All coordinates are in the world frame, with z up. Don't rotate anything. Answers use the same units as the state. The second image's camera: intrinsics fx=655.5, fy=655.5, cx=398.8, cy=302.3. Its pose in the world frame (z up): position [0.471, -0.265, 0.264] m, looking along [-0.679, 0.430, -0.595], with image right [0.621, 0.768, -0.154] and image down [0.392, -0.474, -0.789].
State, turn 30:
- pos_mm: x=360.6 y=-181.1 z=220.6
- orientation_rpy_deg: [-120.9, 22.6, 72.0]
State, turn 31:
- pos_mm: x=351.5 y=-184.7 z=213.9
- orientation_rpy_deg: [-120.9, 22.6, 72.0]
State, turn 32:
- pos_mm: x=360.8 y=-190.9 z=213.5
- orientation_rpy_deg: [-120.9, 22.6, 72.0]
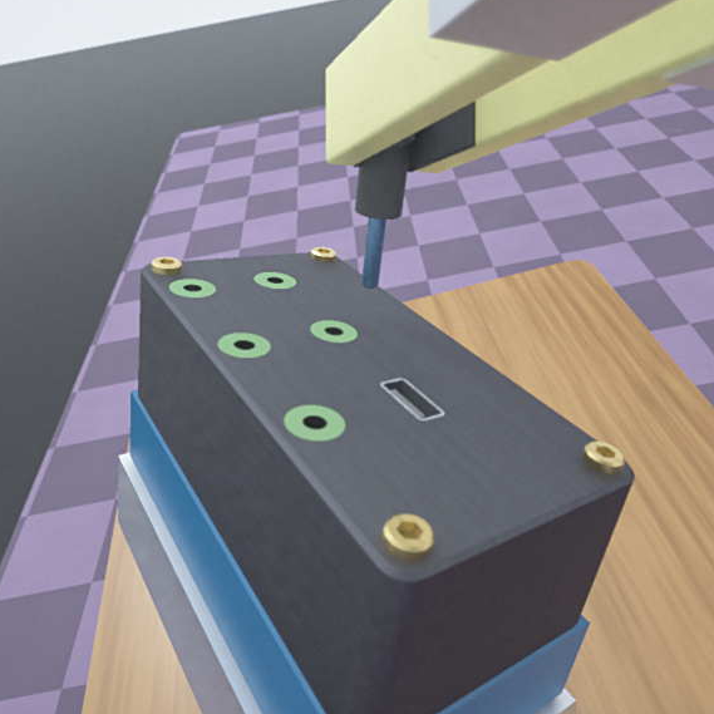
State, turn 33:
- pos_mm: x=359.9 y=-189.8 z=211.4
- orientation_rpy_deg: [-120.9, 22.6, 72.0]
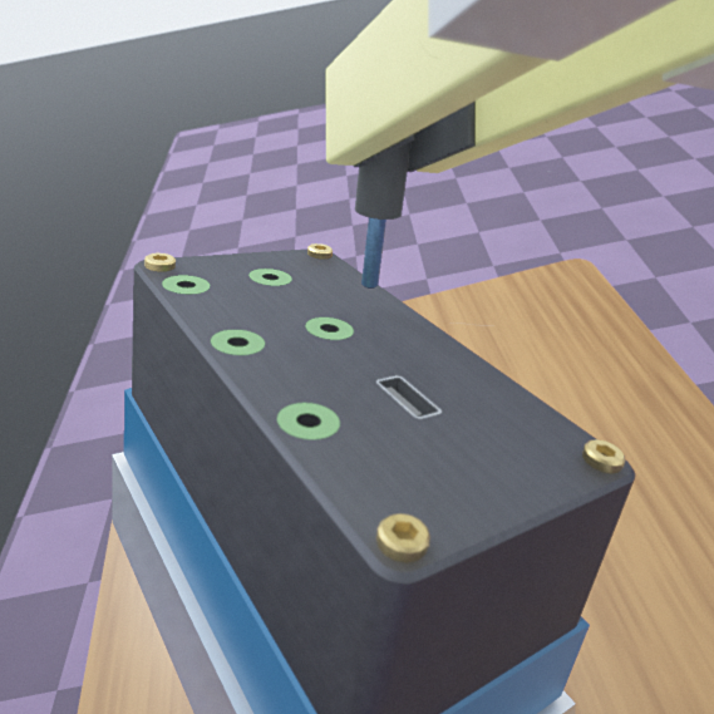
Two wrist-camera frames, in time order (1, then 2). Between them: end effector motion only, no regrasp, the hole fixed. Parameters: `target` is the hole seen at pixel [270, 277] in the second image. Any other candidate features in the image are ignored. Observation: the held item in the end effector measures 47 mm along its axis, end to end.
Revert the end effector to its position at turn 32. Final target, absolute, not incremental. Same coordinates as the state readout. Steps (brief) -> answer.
Now at x=359.9 y=-189.8 z=211.4
Move by x=0.9 y=-1.1 z=2.1
x: 359.9 + 0.9 = 360.8
y: -189.8 - 1.1 = -190.9
z: 211.4 + 2.1 = 213.5
Answer: x=360.8 y=-190.9 z=213.5
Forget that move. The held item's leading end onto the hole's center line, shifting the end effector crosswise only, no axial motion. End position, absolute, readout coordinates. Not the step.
x=338.4 y=-202.0 z=217.1
